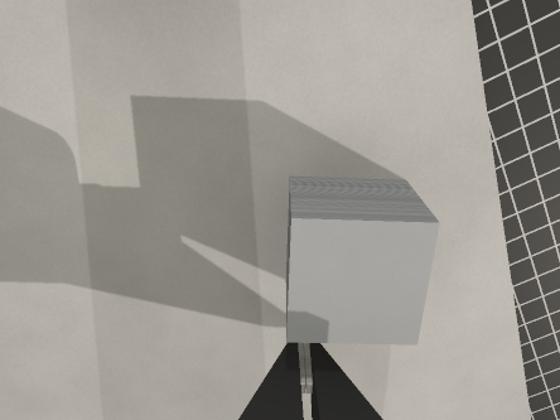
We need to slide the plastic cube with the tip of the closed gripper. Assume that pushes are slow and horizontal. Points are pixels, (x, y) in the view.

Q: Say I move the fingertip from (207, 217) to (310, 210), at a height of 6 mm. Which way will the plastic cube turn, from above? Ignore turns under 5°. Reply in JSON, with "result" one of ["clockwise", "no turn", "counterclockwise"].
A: {"result": "clockwise"}
